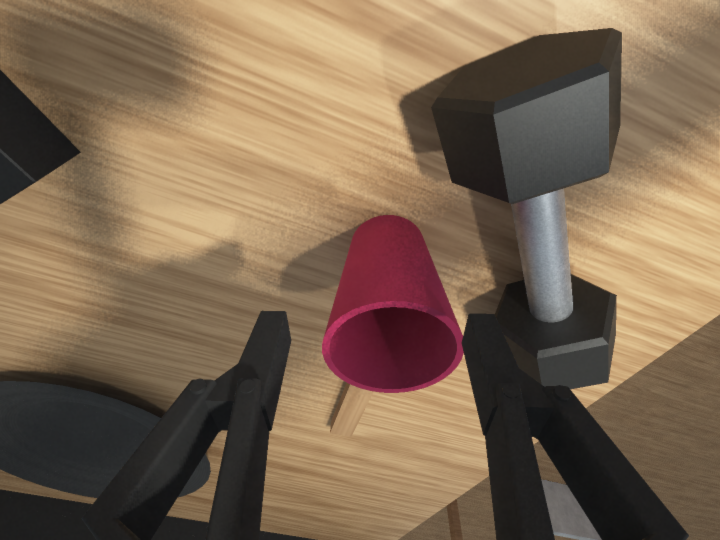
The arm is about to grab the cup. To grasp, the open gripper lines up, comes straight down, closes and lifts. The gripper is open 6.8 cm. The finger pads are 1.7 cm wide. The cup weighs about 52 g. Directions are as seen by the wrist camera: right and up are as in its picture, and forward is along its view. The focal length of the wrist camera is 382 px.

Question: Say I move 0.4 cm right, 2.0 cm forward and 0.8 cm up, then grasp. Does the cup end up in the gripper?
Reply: No
